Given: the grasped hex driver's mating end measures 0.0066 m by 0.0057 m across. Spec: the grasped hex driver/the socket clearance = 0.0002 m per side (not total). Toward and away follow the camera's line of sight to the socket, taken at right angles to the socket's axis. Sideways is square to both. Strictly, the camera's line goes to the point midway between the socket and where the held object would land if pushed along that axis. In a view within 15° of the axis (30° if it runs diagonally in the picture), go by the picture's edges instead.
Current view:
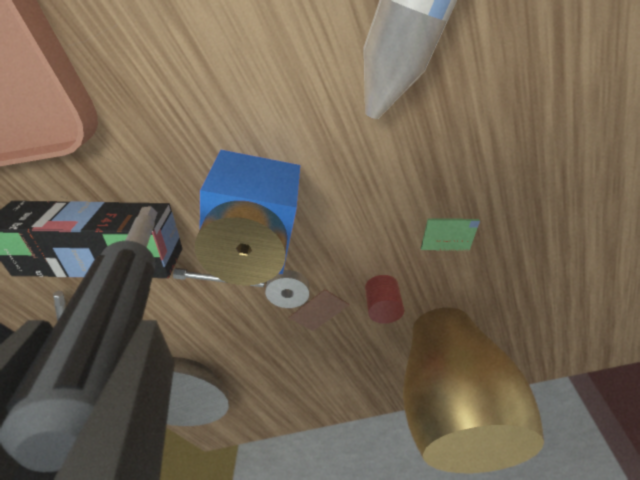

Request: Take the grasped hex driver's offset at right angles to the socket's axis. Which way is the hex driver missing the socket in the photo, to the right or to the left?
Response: It's missing it to the left.
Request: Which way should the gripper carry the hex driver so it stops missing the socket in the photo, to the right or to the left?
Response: It should carry it to the right.
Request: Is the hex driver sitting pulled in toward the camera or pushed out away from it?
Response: Pulled in toward the camera, 8 mm.
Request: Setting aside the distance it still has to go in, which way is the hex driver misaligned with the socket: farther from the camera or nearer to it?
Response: Nearer
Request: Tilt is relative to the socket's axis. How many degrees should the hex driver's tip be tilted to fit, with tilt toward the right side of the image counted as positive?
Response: 8°
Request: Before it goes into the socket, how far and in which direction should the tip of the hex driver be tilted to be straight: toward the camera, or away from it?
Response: 19° toward the camera
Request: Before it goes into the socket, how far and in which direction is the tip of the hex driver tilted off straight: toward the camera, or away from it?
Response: 19° away from the camera
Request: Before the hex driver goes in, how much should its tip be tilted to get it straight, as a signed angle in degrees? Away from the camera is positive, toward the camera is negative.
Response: -19°
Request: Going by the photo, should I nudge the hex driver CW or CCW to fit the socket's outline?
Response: Nudge it 12° CW.
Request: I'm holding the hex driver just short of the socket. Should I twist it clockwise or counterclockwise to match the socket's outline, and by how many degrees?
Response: Clockwise, 12 degrees.
